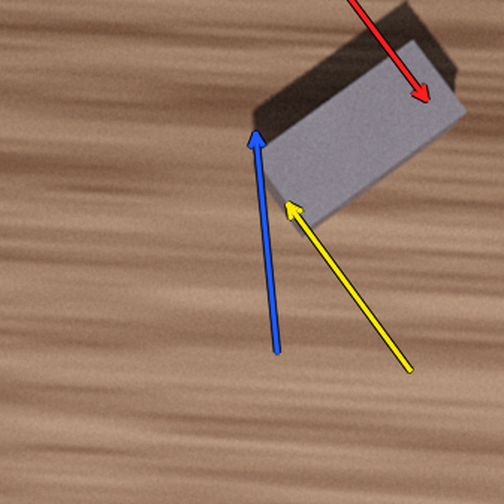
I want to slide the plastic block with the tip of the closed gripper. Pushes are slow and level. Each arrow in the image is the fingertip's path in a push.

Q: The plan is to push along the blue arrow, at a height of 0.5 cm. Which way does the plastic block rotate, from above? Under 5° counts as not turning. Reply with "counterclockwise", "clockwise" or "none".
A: clockwise

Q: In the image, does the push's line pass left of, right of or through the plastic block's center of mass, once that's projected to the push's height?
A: Left of it

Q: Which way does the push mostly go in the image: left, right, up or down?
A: up

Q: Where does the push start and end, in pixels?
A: From (277, 351) to (255, 133)
